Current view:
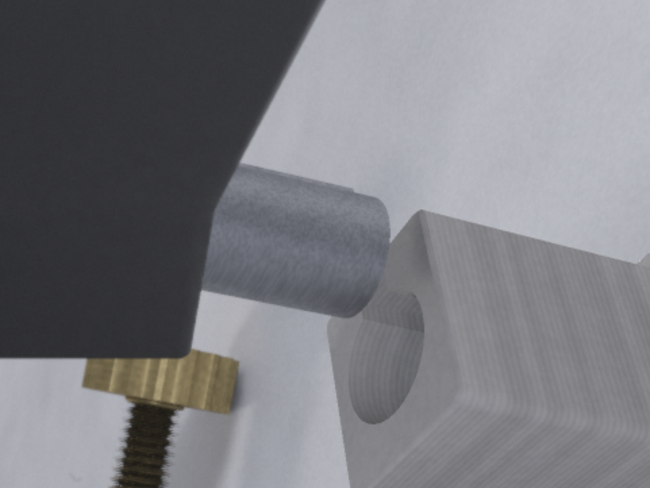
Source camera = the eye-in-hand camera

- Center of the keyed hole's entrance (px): x=384, y=355
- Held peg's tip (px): x=357, y=258
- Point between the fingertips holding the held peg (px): x=71, y=226
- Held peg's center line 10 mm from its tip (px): x=255, y=236
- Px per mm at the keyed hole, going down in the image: 11.2
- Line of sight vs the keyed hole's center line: 61°
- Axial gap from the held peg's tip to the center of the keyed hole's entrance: 4 mm
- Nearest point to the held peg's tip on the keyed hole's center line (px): x=346, y=347
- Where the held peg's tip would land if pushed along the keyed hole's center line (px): x=395, y=267

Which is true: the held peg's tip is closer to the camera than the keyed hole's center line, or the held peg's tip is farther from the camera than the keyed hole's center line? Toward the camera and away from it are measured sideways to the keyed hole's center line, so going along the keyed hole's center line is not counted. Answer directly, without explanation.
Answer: Farther

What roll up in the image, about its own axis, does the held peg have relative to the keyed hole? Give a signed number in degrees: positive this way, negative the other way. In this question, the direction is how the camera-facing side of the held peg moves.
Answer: 0

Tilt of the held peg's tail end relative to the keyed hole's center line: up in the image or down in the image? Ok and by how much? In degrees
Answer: Down, 1°
